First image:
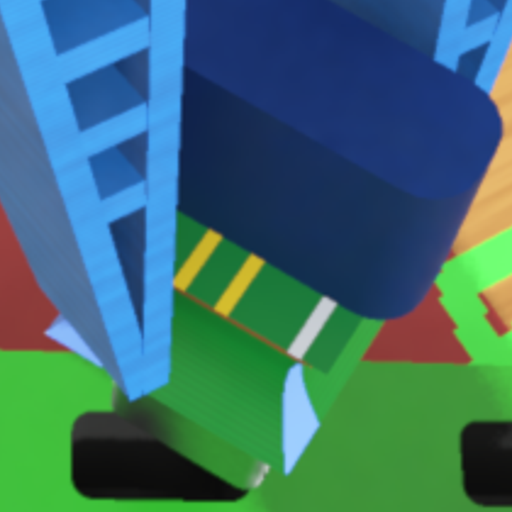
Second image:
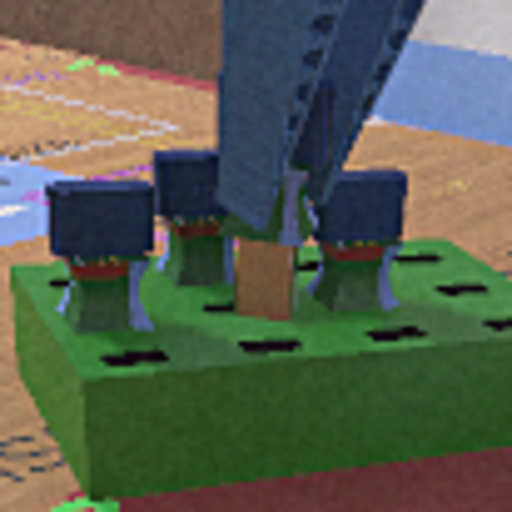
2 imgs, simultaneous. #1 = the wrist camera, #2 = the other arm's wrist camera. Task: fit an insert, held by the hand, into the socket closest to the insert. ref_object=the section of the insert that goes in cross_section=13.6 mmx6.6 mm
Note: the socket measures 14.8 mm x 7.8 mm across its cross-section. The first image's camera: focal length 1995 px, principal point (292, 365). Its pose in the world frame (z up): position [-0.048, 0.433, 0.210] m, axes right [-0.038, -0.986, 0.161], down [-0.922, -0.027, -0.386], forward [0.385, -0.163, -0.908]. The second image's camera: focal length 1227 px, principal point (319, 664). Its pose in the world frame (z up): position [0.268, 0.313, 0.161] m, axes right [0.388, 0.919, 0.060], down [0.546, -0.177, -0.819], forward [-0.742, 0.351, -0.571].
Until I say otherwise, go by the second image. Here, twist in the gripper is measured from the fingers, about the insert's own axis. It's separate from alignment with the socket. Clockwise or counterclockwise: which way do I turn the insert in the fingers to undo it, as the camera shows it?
clockwise
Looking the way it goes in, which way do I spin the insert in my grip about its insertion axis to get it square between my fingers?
Clockwise
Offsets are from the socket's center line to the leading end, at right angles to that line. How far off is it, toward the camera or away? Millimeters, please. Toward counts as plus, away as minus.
+0.9 mm
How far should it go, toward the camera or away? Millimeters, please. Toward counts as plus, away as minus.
-0.9 mm
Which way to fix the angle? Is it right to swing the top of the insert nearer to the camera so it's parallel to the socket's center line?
no
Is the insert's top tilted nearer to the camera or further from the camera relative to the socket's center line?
nearer
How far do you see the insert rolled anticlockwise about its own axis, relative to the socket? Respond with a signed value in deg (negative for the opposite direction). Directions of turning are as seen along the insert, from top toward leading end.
-32
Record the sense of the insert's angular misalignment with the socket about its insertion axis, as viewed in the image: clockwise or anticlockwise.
clockwise
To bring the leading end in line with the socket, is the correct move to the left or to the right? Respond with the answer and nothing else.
right
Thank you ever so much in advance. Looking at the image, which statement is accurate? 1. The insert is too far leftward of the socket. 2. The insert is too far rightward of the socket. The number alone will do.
1
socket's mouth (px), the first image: (161, 456)
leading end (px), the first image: (198, 421)
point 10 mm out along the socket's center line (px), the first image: (174, 411)
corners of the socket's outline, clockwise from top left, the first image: (71, 409), (249, 414), (252, 502), (70, 499)
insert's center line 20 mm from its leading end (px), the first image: (232, 303)
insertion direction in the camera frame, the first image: [-0.16, 0.39, 0.91]
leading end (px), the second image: (263, 313)
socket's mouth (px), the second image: (270, 345)
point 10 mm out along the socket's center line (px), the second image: (272, 303)
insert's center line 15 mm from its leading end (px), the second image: (267, 248)
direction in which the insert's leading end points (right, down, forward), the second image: [-0.08, 0.79, 0.61]
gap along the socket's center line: 7.8 mm
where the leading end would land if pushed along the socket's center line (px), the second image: (262, 346)
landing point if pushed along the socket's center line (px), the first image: (187, 455)
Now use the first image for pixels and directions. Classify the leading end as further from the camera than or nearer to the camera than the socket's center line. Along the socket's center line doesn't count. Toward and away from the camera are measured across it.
further
